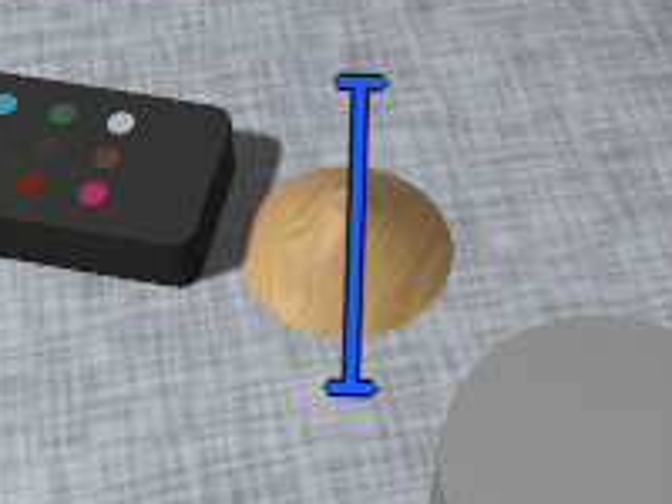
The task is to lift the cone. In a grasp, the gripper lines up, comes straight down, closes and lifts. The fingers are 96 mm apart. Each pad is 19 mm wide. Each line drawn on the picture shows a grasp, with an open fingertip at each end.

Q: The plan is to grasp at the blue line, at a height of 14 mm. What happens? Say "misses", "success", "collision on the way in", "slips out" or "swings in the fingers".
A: slips out
